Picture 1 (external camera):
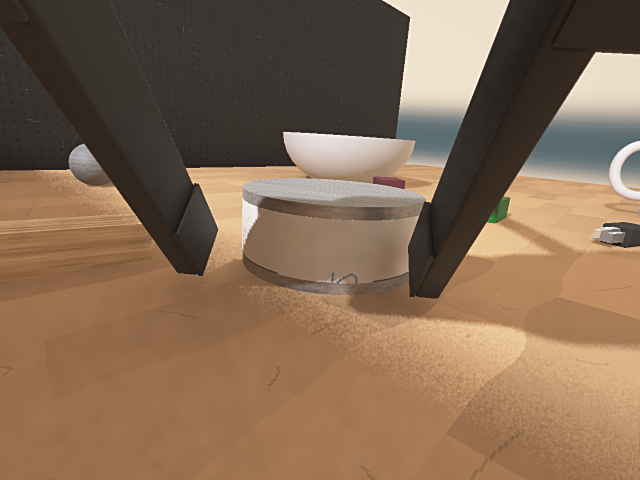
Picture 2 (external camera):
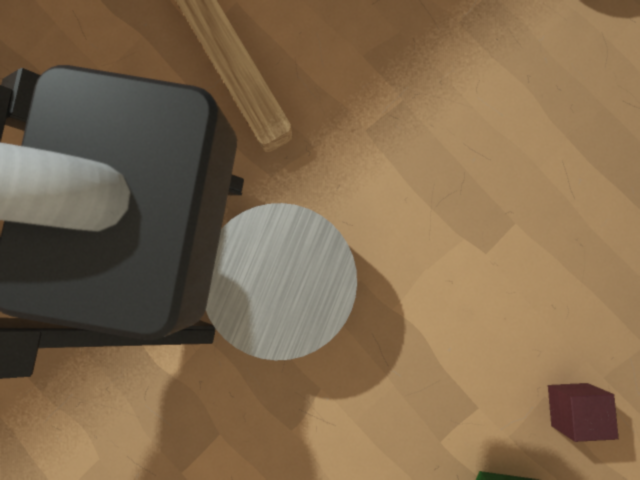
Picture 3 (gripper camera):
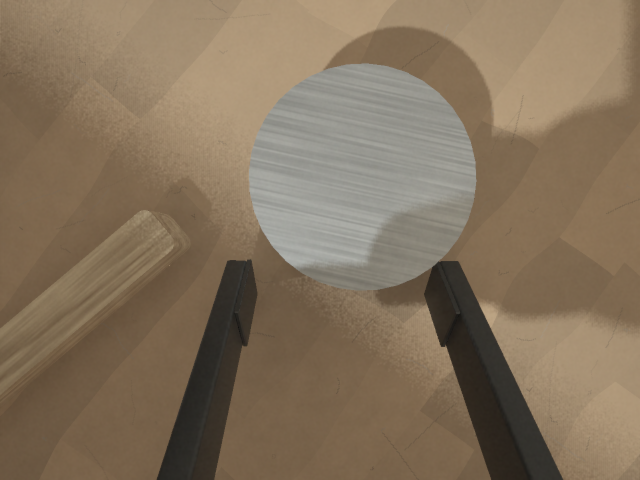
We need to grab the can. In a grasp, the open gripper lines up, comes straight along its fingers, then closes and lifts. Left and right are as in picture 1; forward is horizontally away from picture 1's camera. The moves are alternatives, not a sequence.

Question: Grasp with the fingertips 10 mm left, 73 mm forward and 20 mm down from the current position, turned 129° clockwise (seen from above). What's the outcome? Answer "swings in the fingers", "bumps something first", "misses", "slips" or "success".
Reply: bumps something first

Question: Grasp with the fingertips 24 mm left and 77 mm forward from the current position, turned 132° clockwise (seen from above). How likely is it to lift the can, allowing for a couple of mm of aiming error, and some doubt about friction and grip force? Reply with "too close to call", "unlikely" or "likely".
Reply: unlikely
